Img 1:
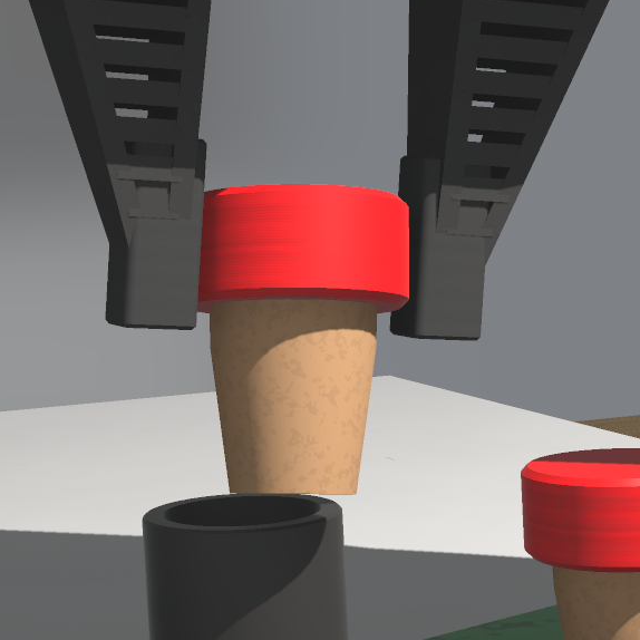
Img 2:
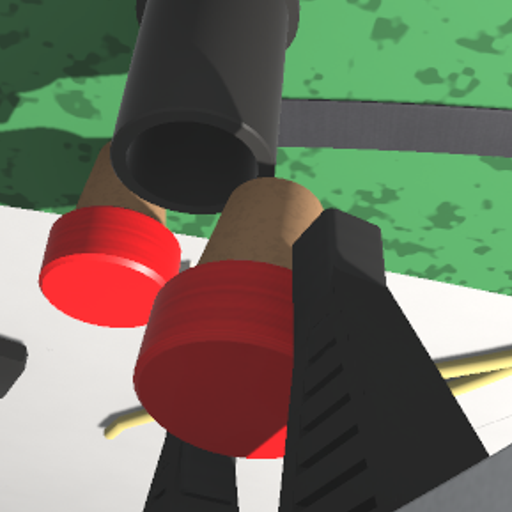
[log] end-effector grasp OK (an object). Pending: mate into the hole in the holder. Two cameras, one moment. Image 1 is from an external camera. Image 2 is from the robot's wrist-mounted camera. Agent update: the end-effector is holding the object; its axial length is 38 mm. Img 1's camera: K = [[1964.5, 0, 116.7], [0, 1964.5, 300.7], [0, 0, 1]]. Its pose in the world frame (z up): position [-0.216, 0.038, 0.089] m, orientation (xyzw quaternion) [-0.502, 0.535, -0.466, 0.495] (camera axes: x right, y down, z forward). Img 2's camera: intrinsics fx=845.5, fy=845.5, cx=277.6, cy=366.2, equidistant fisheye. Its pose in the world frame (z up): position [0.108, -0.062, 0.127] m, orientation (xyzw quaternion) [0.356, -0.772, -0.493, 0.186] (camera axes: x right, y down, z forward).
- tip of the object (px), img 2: (275, 214)
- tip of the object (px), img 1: (292, 493)
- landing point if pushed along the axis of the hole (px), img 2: (277, 193)
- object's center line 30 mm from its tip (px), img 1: (292, 259)
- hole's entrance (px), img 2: (191, 166)

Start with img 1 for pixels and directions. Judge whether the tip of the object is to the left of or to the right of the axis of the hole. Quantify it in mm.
right, 6.8 mm

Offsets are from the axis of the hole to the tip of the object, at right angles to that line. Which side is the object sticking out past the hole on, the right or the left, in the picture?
right

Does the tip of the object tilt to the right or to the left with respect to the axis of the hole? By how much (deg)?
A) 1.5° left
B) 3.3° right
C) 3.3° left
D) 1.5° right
C

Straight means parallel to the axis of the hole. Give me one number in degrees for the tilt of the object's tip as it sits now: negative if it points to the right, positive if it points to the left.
+3.3°

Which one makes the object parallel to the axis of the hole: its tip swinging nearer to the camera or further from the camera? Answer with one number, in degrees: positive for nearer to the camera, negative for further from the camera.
-10.4
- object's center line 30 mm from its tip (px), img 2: (247, 361)
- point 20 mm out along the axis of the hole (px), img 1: (233, 362)
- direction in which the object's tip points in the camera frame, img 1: [-0.01, 0.99, -0.10]
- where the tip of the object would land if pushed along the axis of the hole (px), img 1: (294, 527)
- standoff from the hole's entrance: 4.4 mm

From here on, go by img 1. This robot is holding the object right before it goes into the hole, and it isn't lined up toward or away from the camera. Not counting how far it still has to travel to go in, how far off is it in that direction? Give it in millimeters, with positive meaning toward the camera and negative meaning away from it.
+13.4 mm
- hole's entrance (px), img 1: (241, 510)
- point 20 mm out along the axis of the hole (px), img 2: (175, 270)

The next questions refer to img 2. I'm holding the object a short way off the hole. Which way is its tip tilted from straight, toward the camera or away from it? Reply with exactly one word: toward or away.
away
